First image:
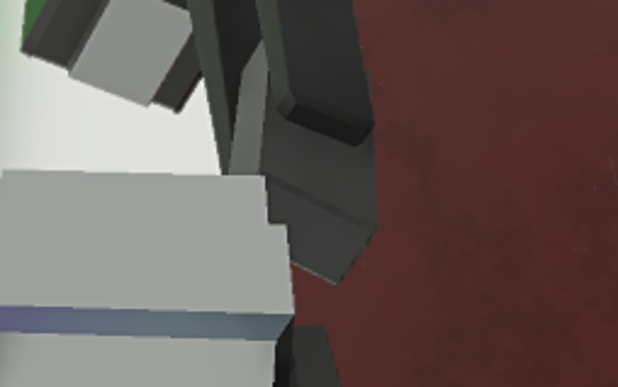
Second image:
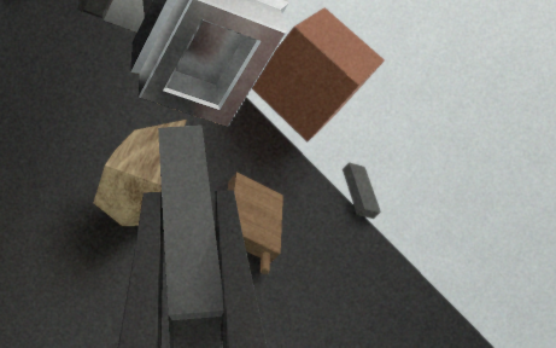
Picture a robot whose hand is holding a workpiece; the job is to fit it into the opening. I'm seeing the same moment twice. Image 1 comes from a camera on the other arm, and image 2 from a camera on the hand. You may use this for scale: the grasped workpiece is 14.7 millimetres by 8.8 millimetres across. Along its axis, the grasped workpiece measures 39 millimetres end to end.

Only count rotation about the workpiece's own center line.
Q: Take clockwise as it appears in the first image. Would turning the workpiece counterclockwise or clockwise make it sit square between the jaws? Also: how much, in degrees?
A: clockwise, 0.3°

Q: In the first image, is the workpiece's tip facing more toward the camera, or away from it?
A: toward
